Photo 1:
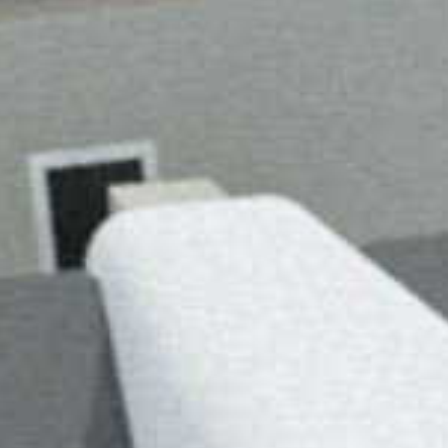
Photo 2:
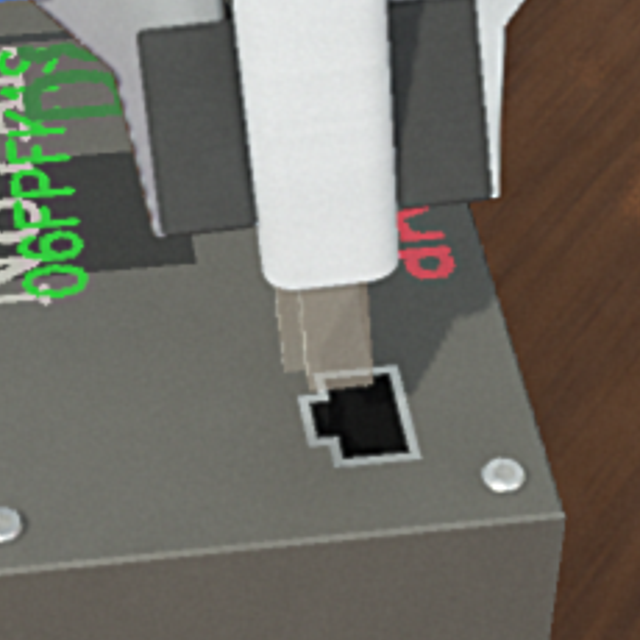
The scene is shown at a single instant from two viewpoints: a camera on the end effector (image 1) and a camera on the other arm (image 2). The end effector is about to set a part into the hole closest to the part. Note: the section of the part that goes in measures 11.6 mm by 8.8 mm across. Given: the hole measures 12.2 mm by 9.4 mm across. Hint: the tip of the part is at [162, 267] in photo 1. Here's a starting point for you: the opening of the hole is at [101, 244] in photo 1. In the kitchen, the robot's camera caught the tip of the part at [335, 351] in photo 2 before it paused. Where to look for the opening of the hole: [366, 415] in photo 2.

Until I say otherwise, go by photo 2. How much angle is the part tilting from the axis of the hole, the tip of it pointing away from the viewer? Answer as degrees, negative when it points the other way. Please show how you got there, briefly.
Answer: If it were straight, the part would be seen about 46° from end-on
It's seen about 48° from end-on
Its rear end leans 48 - 46 = 2° away from the viewer, so its tip points toward the viewer
Final answer: -2
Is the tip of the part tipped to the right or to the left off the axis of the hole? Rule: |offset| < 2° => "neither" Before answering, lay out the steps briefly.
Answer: Tip at [335, 351]
30 mm back along its center line: [317, 119]
If it were straight, that would be at [344, 123]
The difference has a component of 27.2 px to the left
At about 10.5 px/mm, that's 27.2 / 10.5 = 2.6 mm
Its rear end leans asin(2.6 / 30) = 5° that way, so its tip points to the right
Final answer: Right
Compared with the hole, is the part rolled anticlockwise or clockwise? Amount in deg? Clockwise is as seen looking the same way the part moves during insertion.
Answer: Clockwise, 3°
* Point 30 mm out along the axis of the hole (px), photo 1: [125, 352]
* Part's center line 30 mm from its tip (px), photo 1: [263, 411]
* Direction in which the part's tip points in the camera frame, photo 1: [-0.01, -0.08, 1.00]
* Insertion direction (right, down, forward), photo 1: [0.07, -0.06, 1.00]
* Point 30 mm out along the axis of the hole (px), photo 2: [377, 199]
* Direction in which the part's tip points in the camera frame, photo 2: [0.06, 0.72, 0.69]
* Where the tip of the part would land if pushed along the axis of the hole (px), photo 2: [332, 418]
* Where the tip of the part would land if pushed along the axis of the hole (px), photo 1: [151, 239]
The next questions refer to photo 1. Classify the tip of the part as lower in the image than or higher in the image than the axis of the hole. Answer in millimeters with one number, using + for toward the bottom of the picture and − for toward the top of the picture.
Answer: -0.4
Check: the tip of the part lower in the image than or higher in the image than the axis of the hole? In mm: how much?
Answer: Higher, 0.4 mm
